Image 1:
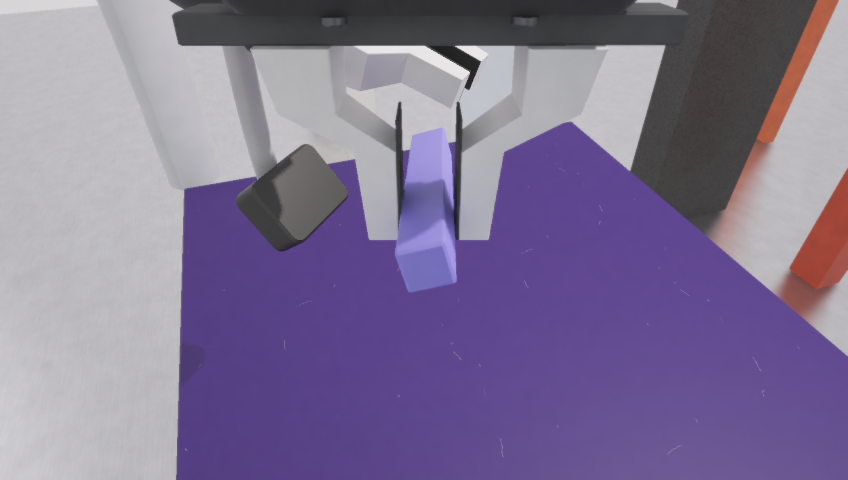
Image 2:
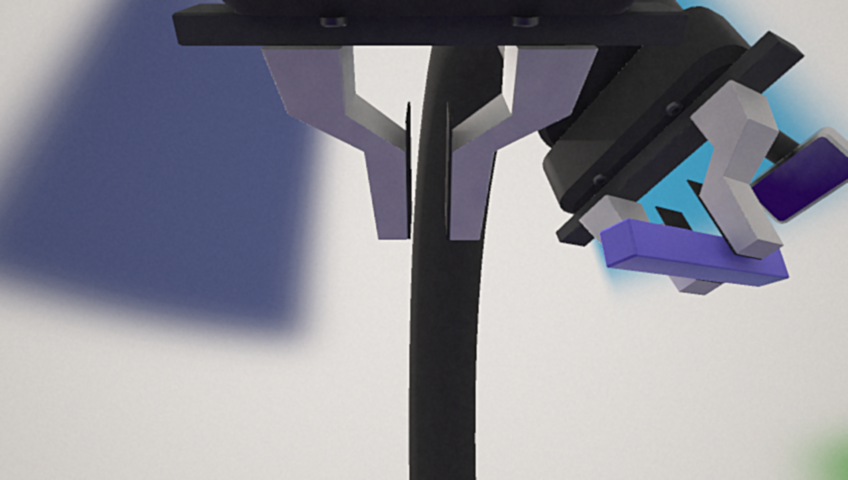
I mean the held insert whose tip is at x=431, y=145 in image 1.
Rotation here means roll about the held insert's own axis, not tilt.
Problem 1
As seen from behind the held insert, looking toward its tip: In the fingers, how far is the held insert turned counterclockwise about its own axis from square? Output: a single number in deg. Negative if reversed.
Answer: 15
